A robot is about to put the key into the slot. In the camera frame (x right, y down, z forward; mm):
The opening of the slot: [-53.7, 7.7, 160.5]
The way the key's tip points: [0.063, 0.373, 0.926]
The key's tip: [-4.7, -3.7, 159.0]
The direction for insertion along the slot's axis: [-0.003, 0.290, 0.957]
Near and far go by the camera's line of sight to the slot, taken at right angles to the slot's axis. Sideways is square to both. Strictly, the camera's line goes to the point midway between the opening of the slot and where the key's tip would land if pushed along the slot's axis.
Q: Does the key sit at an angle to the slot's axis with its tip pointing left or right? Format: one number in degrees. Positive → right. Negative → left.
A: 0
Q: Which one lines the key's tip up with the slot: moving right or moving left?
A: left
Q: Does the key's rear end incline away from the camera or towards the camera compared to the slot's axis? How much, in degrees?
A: 6° away
